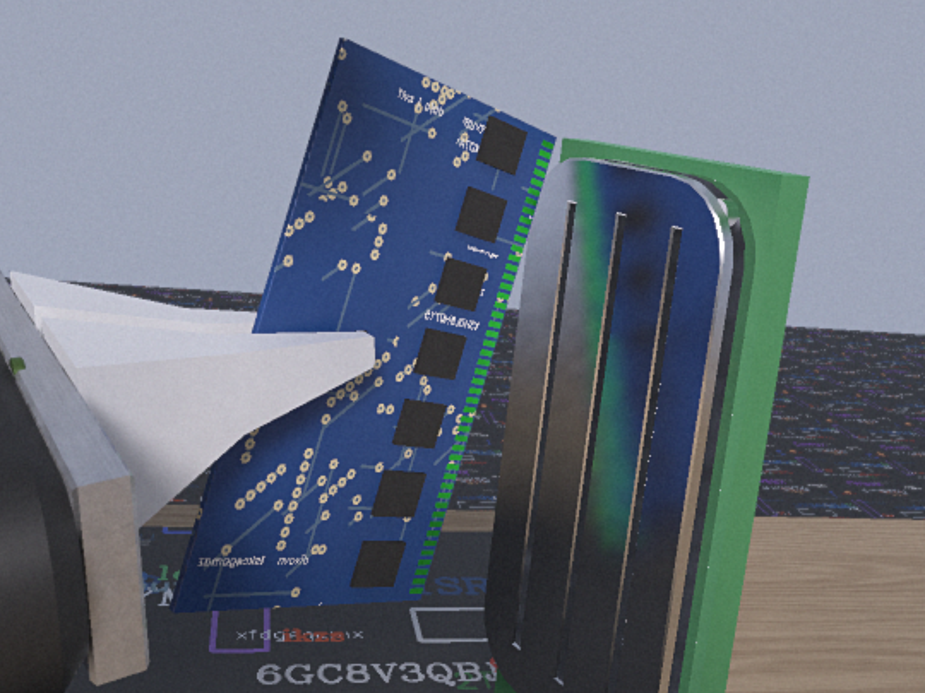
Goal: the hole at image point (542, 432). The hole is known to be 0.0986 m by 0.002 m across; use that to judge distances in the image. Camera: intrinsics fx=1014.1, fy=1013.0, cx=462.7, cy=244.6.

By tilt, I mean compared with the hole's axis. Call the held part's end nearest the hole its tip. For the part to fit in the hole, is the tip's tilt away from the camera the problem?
Yes
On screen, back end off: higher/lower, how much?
Higher, 10.2°
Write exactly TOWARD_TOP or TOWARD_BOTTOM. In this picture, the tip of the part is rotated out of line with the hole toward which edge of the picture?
TOWARD_BOTTOM
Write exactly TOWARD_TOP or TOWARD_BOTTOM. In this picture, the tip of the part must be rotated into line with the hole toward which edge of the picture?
TOWARD_TOP
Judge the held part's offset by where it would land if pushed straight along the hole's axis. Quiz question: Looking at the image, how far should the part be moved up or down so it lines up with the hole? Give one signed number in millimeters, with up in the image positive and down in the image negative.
-15 mm
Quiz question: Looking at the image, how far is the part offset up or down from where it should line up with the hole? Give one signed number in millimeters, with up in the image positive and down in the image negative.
+15 mm
